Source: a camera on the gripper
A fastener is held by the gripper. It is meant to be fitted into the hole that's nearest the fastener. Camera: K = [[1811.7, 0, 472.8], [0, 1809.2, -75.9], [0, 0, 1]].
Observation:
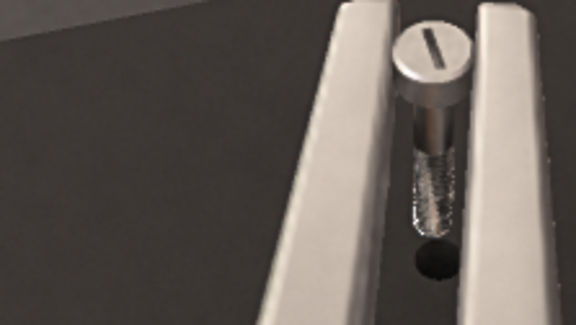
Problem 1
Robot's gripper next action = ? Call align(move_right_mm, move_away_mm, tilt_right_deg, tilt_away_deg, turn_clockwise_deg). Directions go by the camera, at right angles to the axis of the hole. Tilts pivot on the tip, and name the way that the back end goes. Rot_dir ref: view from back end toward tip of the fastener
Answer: align(0.5, 0.4, 0, 0, 0)
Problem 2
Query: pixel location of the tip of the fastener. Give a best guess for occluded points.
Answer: (433, 222)
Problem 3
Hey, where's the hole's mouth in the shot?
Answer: (439, 259)
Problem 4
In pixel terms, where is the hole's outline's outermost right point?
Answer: (464, 259)
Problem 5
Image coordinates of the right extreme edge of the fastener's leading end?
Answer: (452, 222)
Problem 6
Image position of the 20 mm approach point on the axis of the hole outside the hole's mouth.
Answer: (440, 95)
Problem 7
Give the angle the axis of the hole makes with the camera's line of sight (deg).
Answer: 35°
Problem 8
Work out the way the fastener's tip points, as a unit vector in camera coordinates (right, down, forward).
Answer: [-0.02, 0.71, 0.70]
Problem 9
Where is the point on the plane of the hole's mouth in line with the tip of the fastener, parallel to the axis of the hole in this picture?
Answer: (433, 263)
